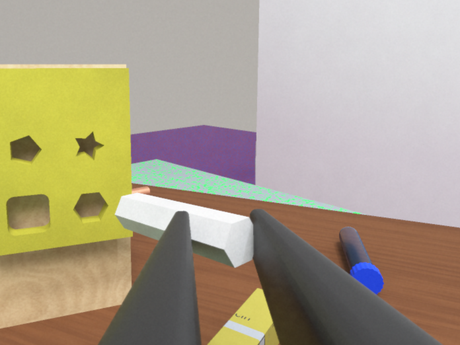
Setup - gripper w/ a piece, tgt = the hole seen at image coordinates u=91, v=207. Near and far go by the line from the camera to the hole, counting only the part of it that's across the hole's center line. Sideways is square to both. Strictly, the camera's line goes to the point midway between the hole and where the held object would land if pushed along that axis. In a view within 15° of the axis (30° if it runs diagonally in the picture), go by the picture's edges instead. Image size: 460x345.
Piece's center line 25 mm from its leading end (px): (169,221)
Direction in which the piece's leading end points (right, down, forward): [-0.64, 0.00, 0.77]
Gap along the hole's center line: 38.9 mm
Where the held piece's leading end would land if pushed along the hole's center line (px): (113,184)
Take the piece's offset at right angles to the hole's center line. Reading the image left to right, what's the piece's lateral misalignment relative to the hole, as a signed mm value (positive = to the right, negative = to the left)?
+14.6 mm
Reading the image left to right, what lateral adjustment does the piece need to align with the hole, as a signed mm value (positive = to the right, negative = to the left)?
-14.6 mm
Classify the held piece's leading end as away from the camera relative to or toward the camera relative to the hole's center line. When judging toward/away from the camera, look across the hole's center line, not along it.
Toward
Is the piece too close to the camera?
Yes.
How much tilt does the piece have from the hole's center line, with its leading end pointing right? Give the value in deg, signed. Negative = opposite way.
-21
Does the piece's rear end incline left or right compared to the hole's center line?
Right
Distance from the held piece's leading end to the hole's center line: 15.4 mm
